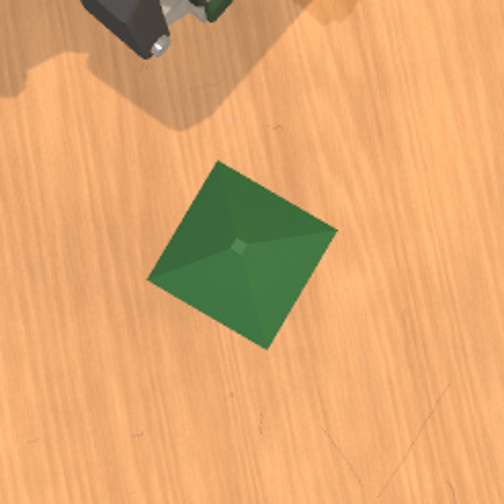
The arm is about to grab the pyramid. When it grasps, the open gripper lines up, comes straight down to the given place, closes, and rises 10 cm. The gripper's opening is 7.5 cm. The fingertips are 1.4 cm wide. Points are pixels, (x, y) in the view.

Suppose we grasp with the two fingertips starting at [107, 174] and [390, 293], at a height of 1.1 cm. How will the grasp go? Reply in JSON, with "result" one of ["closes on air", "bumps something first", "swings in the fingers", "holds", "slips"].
{"result": "slips"}
